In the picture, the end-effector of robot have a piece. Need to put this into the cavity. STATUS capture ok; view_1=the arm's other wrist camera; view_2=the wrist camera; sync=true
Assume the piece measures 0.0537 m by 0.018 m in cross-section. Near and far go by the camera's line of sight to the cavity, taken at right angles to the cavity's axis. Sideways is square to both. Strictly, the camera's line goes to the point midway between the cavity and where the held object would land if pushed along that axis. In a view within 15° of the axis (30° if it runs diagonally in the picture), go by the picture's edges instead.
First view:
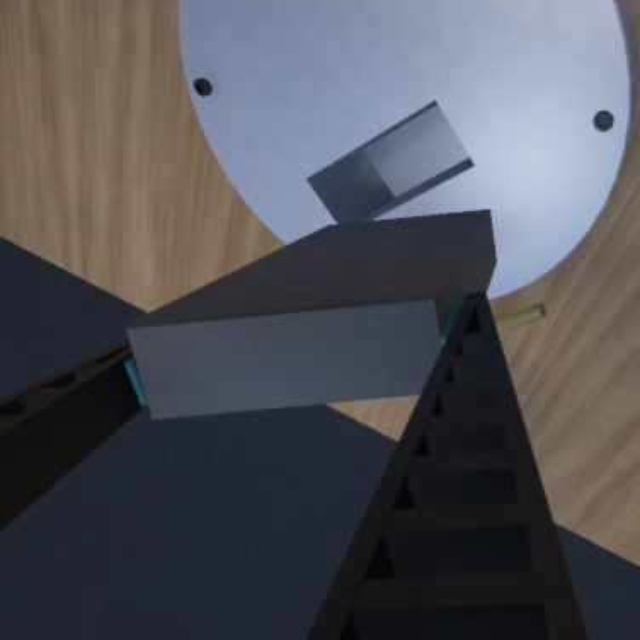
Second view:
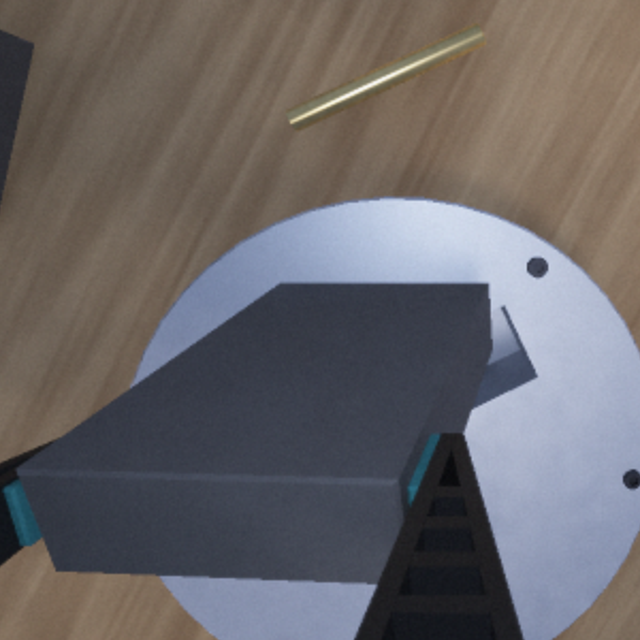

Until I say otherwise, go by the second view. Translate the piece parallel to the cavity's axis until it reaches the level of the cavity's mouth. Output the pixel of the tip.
(390, 310)
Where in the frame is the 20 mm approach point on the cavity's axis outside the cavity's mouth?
(426, 408)
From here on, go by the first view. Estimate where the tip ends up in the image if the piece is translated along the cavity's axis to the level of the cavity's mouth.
(423, 233)
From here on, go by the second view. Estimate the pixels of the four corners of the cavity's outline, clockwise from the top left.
(309, 398), (504, 304), (538, 377), (350, 468)
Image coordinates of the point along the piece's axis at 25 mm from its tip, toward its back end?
(356, 354)
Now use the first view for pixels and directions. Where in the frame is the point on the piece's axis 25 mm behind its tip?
(391, 264)
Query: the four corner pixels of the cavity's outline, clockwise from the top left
(305, 179), (435, 99), (475, 165), (344, 234)
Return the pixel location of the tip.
(413, 243)
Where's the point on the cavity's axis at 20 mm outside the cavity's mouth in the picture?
(353, 193)
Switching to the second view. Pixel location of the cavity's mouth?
(426, 387)
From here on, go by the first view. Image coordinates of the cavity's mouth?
(386, 172)
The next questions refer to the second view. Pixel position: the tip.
(388, 315)
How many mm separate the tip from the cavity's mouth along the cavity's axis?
8 mm
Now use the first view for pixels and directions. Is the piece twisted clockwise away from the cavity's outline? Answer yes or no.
Yes
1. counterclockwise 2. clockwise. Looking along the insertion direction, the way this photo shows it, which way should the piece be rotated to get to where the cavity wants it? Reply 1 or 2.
1
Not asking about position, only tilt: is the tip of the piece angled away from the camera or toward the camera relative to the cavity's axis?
Away
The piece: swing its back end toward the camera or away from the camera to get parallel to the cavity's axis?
Away
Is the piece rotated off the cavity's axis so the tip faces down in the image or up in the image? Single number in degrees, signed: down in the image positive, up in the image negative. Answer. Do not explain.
2
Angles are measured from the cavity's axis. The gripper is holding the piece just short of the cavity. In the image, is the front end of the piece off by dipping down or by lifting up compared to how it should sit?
down
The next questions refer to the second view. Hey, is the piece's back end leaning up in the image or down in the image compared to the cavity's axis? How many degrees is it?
11 degrees down
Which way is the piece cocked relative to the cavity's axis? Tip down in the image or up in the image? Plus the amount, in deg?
11 degrees up
